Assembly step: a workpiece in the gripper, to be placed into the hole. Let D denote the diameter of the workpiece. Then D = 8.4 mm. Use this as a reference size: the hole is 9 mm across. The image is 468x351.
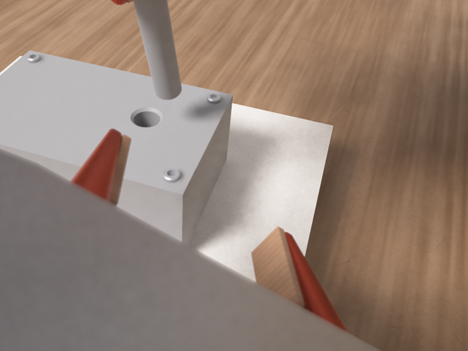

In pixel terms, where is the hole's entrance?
[146, 117]

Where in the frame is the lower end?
[168, 89]

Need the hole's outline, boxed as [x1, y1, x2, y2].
[133, 109, 160, 125]

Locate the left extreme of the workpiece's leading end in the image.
[154, 90]

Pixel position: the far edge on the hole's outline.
[146, 109]

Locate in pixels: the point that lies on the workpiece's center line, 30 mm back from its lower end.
[152, 13]

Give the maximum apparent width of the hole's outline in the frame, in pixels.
27 px

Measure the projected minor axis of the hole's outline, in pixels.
16 px

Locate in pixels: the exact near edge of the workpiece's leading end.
[169, 99]

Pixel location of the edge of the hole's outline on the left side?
[133, 117]

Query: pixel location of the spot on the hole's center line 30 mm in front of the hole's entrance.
[142, 35]

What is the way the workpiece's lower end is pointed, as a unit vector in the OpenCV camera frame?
[0.10, 0.53, 0.84]

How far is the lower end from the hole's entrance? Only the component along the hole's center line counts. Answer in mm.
14.1 mm

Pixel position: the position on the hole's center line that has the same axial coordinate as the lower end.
[145, 81]

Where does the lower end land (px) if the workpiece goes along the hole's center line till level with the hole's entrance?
[168, 125]

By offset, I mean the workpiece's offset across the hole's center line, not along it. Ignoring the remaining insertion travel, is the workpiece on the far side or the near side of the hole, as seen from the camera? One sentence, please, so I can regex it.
It is on the near side.

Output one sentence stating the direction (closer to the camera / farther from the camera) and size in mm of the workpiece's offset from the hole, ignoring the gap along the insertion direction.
The workpiece is 4.5 mm closer to the camera.

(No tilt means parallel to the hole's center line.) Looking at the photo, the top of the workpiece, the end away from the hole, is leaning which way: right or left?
left

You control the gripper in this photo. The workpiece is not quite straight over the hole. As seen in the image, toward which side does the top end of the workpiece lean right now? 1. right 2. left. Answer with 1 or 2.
2

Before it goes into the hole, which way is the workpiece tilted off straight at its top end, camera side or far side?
Camera side

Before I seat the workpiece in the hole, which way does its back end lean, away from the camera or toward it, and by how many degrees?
Toward the camera, by 15 degrees.

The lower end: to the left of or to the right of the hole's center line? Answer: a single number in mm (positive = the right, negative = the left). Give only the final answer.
7.1

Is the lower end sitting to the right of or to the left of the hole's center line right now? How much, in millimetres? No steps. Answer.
right, 7.1 mm
